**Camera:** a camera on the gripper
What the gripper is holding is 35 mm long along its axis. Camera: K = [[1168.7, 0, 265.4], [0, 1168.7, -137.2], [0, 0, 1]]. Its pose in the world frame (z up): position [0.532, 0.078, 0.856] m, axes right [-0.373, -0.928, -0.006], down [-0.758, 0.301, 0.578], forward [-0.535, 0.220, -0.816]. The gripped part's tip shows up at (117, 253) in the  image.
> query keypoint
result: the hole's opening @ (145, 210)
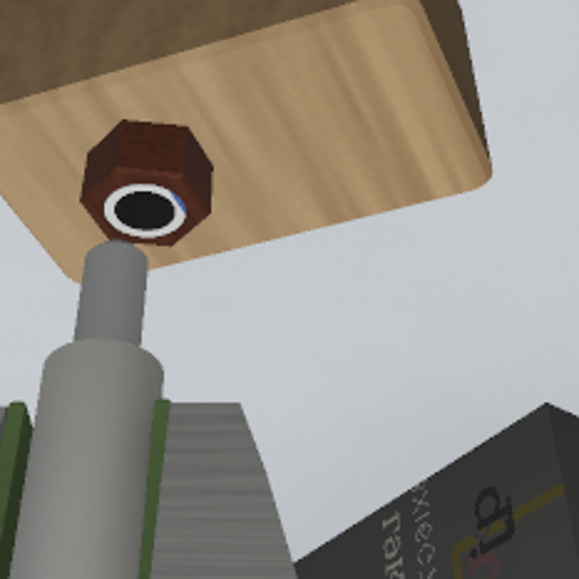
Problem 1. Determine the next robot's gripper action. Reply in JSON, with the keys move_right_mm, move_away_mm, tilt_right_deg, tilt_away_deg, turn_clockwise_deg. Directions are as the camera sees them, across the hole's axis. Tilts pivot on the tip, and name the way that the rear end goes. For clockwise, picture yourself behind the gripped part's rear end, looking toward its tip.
{"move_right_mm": 2.1, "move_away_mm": 10.3, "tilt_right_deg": -1, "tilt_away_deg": -1, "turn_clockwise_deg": 0}
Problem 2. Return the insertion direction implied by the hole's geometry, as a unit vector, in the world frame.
[0.00, 0.00, -1.00]
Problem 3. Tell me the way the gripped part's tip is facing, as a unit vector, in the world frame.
[0.02, 0.00, -1.00]
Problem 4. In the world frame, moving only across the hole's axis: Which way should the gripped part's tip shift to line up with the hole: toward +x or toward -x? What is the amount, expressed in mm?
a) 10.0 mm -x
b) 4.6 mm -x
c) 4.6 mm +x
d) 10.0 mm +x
a
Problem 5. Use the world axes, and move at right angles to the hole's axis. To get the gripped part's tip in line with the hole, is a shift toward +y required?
yes
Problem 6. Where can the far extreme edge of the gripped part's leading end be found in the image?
(116, 266)
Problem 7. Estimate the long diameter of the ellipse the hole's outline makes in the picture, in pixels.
62 px
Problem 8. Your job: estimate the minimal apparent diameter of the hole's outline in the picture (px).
39 px
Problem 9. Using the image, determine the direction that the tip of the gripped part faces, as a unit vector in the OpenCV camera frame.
[0.00, -0.59, 0.80]
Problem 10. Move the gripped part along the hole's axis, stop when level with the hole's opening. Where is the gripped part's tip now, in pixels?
(132, 140)
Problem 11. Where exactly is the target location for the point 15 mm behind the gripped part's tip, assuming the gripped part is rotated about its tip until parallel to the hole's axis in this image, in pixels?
(96, 419)
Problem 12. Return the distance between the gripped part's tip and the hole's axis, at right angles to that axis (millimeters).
10.5 mm
